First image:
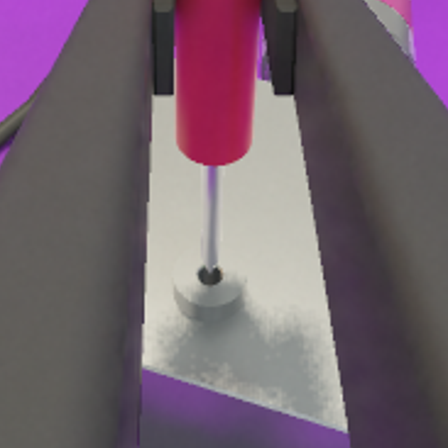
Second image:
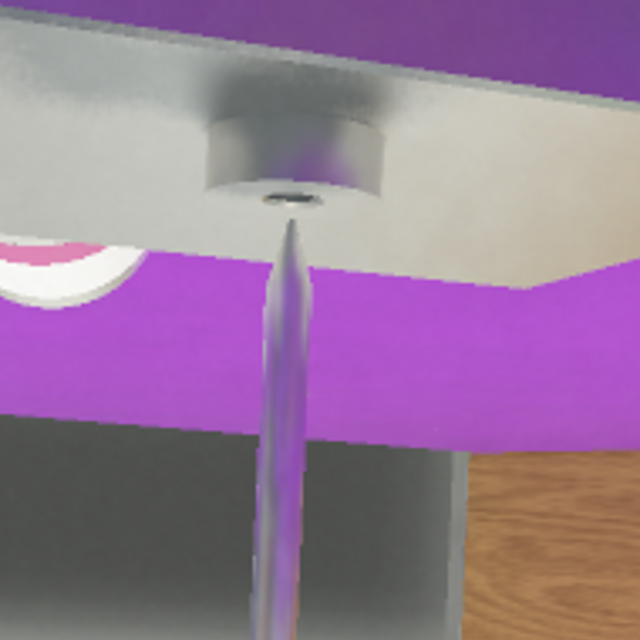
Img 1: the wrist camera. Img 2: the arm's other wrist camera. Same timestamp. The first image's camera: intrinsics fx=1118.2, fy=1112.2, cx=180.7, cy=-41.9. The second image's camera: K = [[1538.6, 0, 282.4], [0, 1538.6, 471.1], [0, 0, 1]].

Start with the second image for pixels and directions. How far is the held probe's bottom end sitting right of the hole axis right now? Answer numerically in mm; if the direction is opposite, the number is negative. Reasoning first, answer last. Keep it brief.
Tip at (292, 219), hole at (293, 200)
Gap along the axis ≈ 1.5 mm
Pushed straight in, it lands at (293, 198)
Its miss has a component of 0.1 px right
Scale that way ≈ 14.01 px/mm
Offset = 0.1 / 14.01 = 0.0 mm
So: 0.0
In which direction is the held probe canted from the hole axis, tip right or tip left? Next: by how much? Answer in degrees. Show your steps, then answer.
Tip at (292, 219)
20 mm back along its center line: (279, 500)
If it were straight, that would be at (279, 500)
The difference has a component of 0.0 px left
At about 14.15 px/mm, that's 0.0 / 14.15 = 0.0 mm
Its rear end leans asin(0.0 / 20) = 0° that way
So: 0 degrees
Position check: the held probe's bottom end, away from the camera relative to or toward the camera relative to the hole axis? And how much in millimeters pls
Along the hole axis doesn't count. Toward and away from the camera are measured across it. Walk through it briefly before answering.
The second image: tip at (292, 219), hole at (293, 200)
The first image: tip at (210, 272), hole at (209, 274)
Let g be the gap along the axis, d the offset away from the second image's camera, and s the offset to the right in the second image
s ≈ 0.0 mm
In the second image it looks 1.3 mm out along the axis: 0.98 g + 0.2 d = 1.3
In the first image it looks 0.2 mm out along the axis: 0.56 g + 0.83 d - 0.04 s = 0.2
Solving: g = 1.5 mm, d = -0.8 mm
So: Toward, 0.8 mm
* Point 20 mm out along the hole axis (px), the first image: (211, 201)
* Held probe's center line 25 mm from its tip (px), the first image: (212, 179)
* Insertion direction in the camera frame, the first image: [0.00, 0.77, 0.64]
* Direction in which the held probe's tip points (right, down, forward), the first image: [0.00, 0.77, 0.64]
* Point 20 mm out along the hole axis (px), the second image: (280, 479)
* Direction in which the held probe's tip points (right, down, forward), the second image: [0.05, -1.00, 0.03]
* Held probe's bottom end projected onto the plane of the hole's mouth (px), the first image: (209, 277)
